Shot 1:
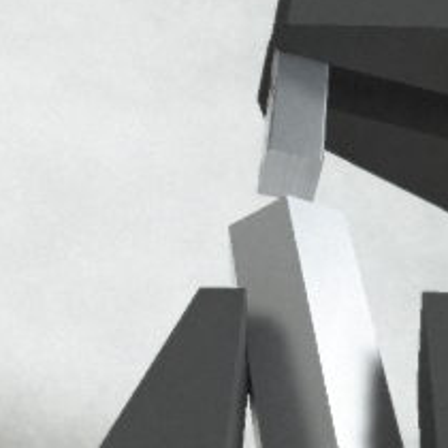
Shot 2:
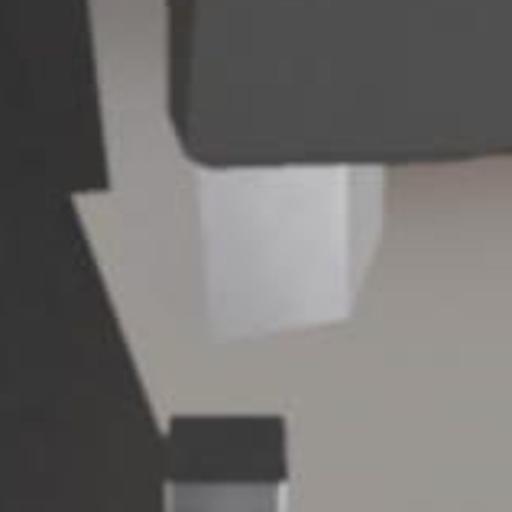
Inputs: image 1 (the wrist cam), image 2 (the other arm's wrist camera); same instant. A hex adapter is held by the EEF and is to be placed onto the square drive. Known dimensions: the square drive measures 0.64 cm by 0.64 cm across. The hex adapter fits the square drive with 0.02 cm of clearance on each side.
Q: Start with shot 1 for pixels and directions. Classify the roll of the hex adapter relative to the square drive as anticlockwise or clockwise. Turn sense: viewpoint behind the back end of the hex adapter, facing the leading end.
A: Anticlockwise

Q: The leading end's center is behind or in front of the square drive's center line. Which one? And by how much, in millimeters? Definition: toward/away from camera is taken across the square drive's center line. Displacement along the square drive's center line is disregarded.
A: In front, 1.3 mm

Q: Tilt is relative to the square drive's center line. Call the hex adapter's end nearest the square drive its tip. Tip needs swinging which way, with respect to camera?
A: Away from the camera.

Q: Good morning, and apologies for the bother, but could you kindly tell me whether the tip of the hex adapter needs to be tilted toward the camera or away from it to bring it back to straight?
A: Away

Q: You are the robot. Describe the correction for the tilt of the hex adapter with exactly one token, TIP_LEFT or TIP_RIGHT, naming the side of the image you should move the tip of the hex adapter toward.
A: TIP_RIGHT

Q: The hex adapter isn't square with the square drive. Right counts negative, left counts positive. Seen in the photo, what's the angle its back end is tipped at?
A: -12.2°
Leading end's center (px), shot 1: (286, 240)
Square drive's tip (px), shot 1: (289, 176)
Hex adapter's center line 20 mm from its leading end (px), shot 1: (319, 410)
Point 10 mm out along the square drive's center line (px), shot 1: (284, 239)
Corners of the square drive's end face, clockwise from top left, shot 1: (266, 148), (324, 159), (312, 204), (256, 193)
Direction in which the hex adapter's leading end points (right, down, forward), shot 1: [-0.17, -0.54, 0.82]
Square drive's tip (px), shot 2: (226, 448)
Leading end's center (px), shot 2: (253, 256)
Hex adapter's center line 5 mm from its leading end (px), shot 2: (249, 179)
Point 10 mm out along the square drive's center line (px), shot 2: (226, 284)
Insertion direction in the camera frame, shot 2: [0.00, 0.87, 0.49]
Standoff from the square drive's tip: 11.6 mm
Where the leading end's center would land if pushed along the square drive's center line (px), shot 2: (252, 448)
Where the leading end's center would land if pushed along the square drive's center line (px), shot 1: (292, 167)

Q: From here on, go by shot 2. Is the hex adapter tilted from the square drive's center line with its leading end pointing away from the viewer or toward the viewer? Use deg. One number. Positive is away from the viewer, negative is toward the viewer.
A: 12.8

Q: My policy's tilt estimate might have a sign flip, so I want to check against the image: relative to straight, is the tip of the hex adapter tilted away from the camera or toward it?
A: The tip is tilted away from the camera.
